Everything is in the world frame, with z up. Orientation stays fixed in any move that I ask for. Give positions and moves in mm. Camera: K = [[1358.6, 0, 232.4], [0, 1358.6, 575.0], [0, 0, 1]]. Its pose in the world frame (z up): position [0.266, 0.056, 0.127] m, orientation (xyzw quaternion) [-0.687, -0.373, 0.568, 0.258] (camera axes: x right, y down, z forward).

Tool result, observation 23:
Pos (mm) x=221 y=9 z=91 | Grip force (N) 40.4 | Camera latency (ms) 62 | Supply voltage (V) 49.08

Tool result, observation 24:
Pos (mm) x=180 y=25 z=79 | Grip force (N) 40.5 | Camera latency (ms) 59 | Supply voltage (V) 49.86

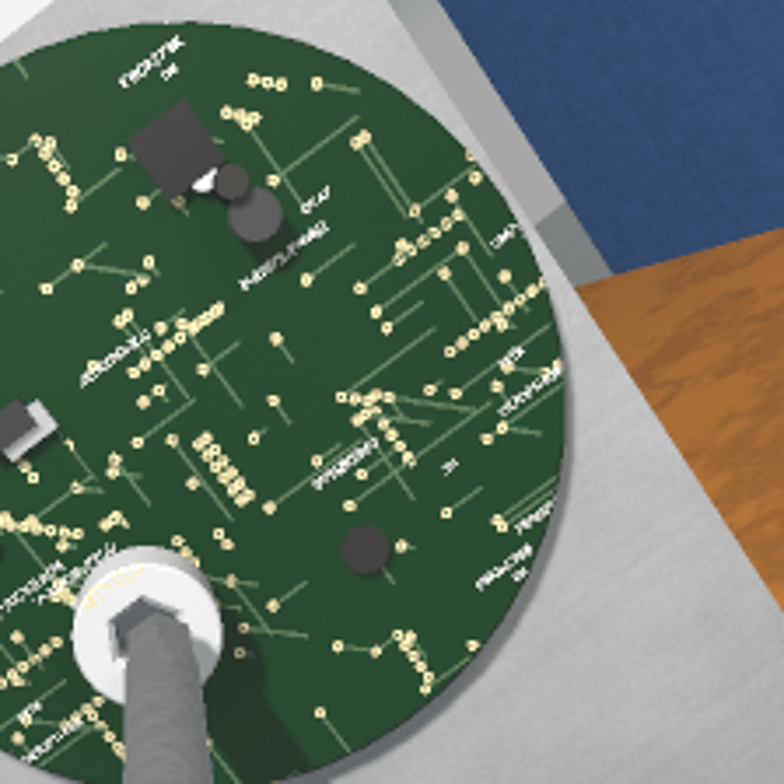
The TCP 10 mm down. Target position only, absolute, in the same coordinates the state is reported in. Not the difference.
x=180 y=25 z=69

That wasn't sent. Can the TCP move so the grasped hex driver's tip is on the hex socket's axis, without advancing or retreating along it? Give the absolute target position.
x=180 y=24 z=80

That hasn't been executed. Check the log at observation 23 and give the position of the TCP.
x=221 y=9 z=91
